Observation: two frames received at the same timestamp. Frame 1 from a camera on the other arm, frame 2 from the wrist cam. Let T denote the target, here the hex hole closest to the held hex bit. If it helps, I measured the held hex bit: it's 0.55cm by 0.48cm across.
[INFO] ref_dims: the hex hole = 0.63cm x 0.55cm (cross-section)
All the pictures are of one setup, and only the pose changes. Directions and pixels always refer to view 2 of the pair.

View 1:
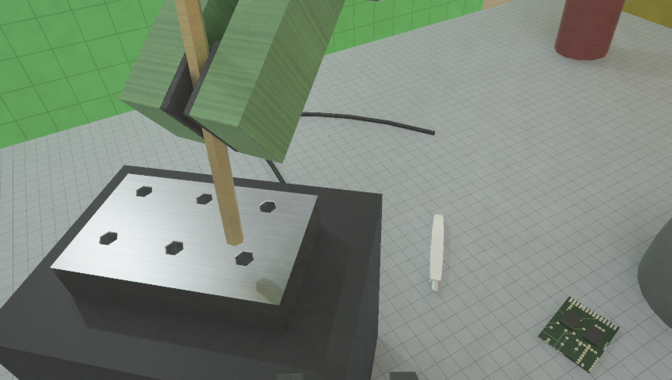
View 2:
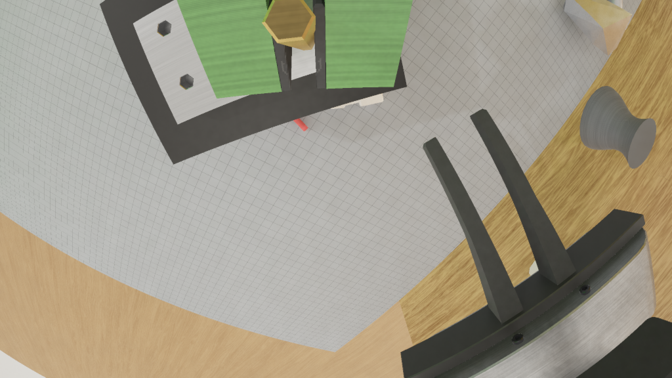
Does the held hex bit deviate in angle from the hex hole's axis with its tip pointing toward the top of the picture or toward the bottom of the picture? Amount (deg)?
Down, 8°
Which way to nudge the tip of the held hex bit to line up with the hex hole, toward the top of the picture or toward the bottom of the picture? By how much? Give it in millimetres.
Up, 1.9 mm
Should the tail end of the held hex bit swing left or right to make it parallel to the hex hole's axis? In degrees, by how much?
Right, 3°
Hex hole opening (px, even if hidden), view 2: (305, 35)
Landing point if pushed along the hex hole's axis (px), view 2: (306, 40)
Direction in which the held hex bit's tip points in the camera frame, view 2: [-0.07, -0.42, 0.90]

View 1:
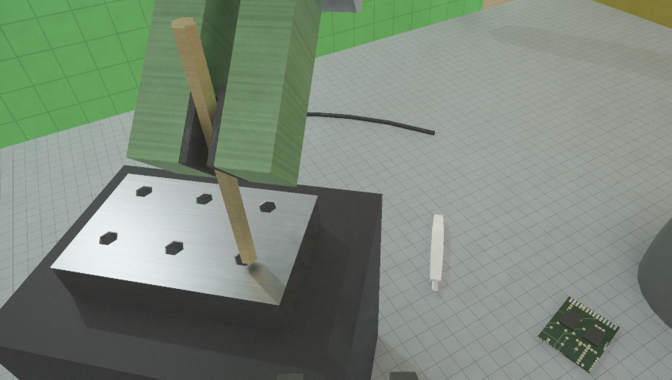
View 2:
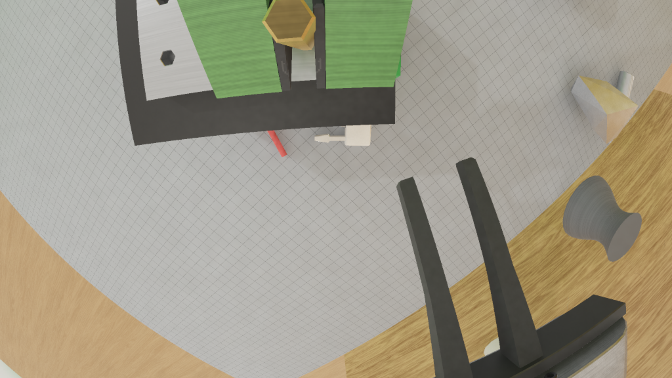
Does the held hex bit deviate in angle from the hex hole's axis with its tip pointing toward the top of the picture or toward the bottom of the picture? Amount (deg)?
0°
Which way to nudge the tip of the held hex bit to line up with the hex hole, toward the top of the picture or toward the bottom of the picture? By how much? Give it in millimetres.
Up, 1.5 mm
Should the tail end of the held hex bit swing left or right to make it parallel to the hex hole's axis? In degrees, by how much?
0°
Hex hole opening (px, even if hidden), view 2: (298, 39)
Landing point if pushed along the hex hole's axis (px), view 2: (307, 43)
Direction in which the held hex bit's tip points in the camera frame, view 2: [-0.07, -0.42, 0.90]

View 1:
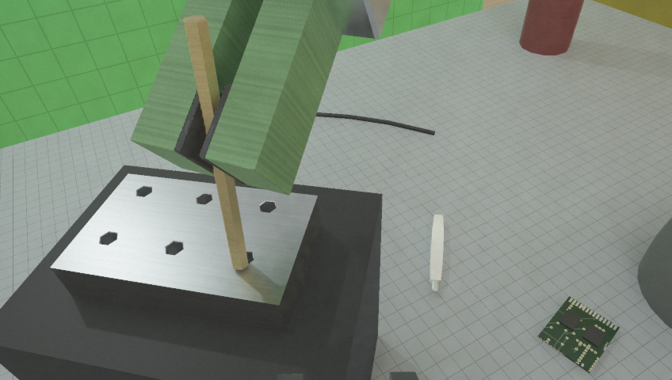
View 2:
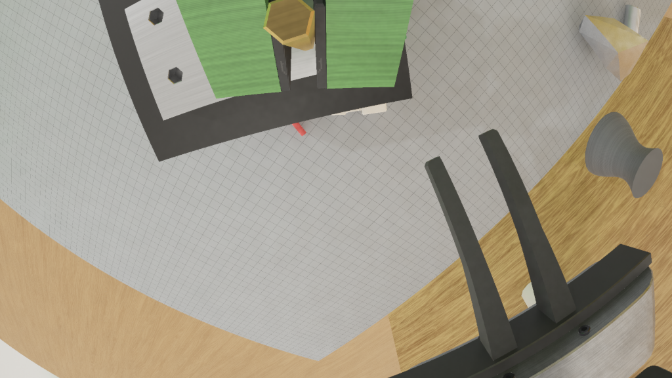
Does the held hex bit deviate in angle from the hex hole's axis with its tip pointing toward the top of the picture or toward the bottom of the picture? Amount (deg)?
Down, 7°
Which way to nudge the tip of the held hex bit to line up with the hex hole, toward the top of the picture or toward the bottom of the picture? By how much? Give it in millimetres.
Up, 3.1 mm
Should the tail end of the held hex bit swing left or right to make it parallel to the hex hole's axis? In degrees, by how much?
Right, 1°
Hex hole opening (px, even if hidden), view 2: (305, 34)
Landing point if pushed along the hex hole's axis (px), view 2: (307, 43)
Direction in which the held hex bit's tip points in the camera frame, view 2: [-0.07, -0.42, 0.90]
